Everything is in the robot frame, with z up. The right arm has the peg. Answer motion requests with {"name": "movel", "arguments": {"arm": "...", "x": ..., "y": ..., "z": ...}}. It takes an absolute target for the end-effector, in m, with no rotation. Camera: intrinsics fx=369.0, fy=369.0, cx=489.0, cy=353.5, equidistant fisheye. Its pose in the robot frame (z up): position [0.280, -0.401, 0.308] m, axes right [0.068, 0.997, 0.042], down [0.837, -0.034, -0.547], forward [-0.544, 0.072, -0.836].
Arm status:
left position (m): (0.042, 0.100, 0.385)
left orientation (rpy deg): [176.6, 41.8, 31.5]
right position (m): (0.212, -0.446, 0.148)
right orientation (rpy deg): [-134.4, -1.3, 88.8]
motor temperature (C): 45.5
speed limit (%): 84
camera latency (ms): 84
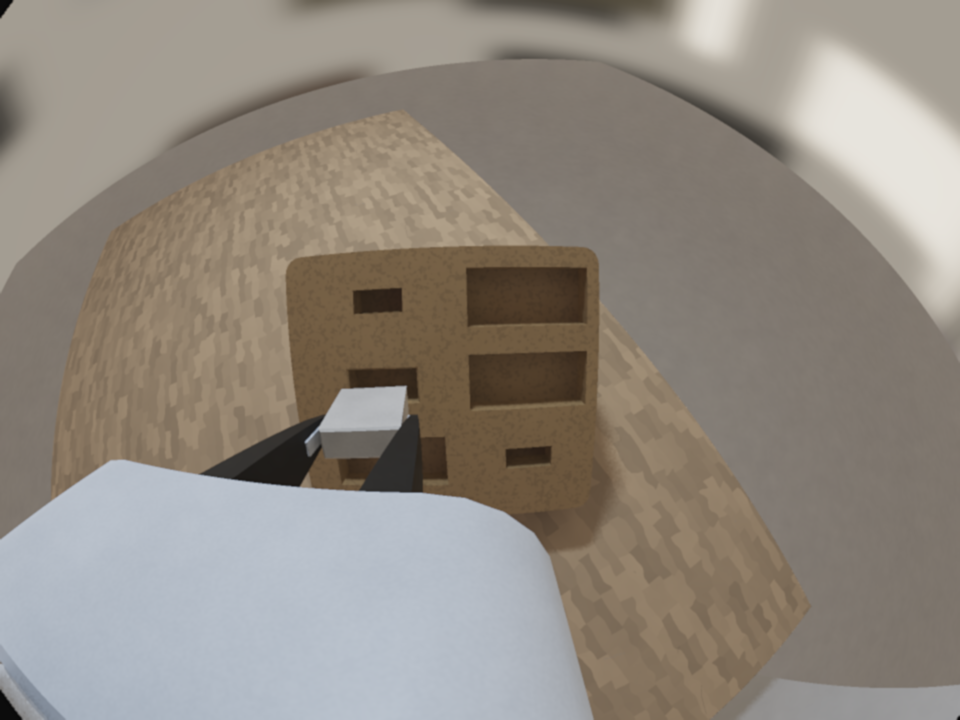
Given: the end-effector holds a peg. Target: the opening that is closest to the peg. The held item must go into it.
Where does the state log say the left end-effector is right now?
(0.042, 0.100, 0.385)

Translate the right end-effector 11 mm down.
{"name": "movel", "arguments": {"arm": "right", "x": 0.212, "y": -0.446, "z": 0.137}}

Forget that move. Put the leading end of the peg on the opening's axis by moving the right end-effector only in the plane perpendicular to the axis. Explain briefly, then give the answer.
Now at (0.212, -0.446, 0.148)
Move by (-0.003, 0.002, 0.003)
x: 0.212 - 0.003 = 0.209
y: -0.446 + 0.002 = -0.444
z: 0.148 + 0.003 = 0.151
Answer: {"name": "movel", "arguments": {"arm": "right", "x": 0.209, "y": -0.444, "z": 0.151}}
